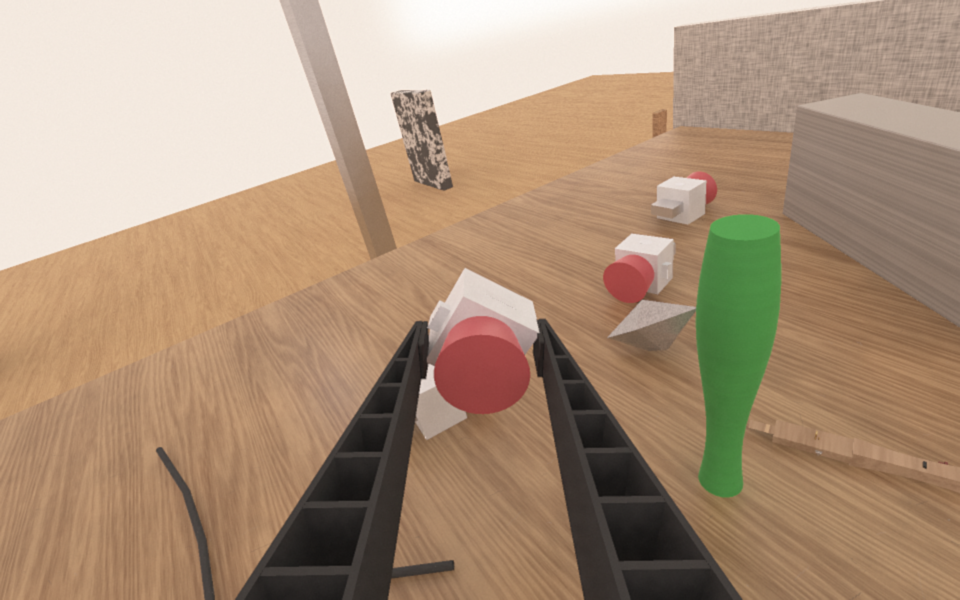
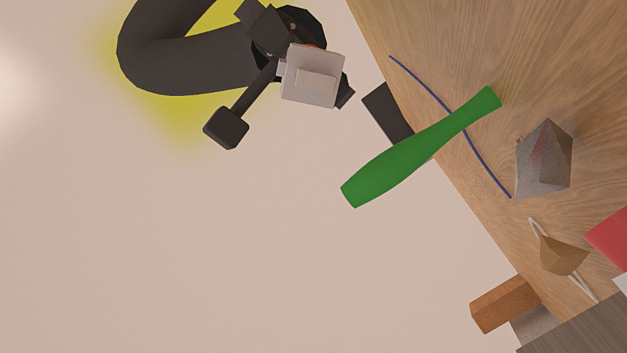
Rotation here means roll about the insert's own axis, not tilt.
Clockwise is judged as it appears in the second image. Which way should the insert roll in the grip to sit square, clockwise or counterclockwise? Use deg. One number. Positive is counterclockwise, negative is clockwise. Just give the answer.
-30
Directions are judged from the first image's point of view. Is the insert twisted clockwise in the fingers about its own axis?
yes
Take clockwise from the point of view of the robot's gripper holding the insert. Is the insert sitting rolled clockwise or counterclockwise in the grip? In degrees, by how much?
clockwise, 30°
